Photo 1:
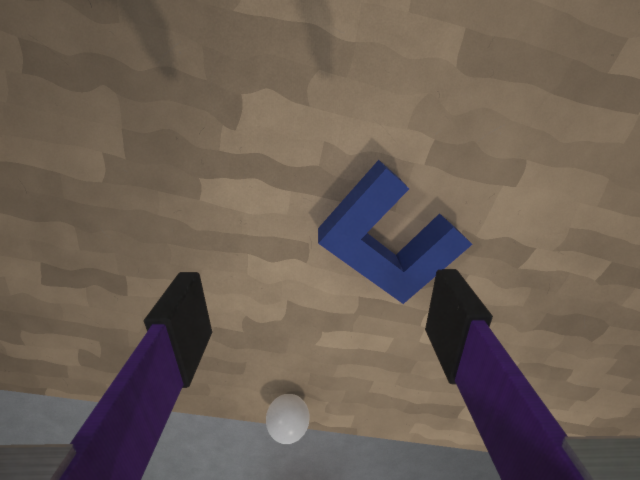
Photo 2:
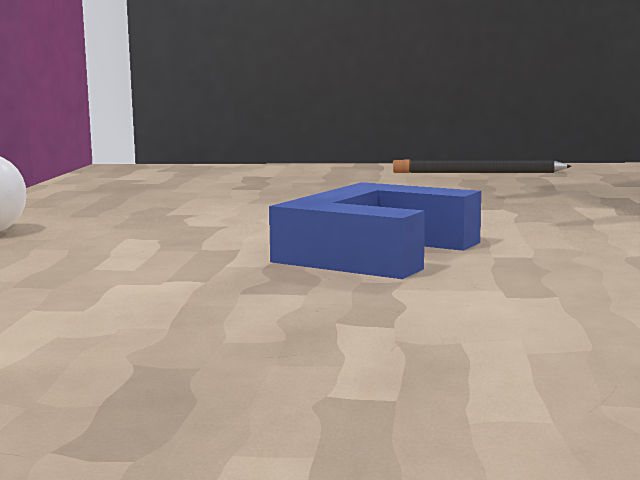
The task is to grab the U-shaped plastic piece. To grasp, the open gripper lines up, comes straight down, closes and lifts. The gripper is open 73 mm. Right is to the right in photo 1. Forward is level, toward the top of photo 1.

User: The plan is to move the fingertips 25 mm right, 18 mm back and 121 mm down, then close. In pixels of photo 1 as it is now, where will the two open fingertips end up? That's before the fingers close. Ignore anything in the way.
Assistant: (301, 215) and (404, 214)

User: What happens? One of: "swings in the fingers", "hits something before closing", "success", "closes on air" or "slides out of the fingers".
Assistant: success
